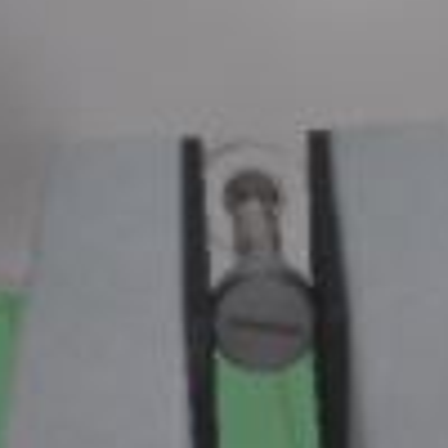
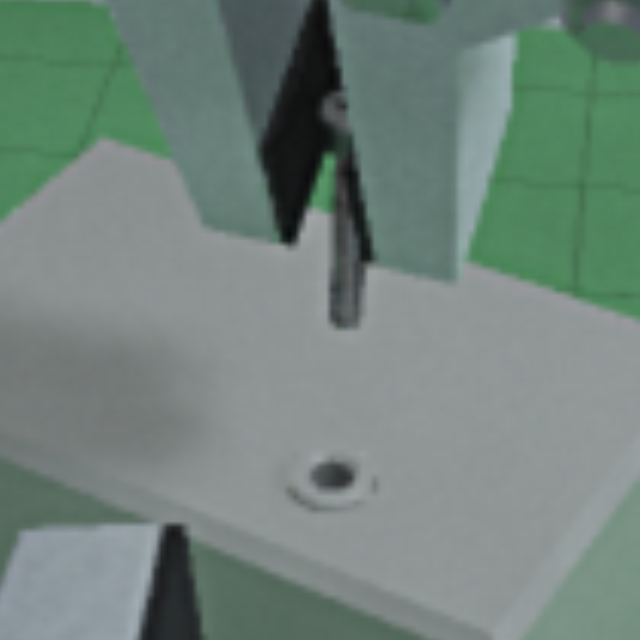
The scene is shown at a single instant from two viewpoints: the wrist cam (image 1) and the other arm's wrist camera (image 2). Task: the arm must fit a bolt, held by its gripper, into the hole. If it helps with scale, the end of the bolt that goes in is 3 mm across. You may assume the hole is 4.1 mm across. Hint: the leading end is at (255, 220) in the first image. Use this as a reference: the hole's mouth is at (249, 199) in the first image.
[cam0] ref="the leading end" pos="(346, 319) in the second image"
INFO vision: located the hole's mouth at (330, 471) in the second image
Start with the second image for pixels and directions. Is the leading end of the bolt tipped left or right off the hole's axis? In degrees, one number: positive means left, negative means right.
+2

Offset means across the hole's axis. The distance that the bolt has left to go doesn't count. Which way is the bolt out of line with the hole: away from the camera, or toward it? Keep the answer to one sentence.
It is out of line away from the camera.

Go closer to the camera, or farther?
Closer.

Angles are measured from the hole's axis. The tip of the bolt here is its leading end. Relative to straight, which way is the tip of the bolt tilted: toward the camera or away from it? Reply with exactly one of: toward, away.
away

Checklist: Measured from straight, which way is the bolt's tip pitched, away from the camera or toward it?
The tip is pitched 5° away from the camera.

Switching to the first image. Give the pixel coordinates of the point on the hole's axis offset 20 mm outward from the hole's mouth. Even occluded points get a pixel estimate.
(232, 251)

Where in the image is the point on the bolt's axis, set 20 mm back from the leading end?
(262, 307)

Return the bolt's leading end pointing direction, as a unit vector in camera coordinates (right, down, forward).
[0.09, -0.10, 0.99]

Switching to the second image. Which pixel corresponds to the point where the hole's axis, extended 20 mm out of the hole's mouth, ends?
(325, 300)

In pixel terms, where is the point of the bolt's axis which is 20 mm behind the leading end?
(352, 140)

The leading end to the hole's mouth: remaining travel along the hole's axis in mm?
17.1 mm

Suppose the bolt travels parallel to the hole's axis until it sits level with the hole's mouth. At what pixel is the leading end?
(349, 464)

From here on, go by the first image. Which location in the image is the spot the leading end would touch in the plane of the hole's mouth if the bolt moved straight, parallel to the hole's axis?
(267, 179)
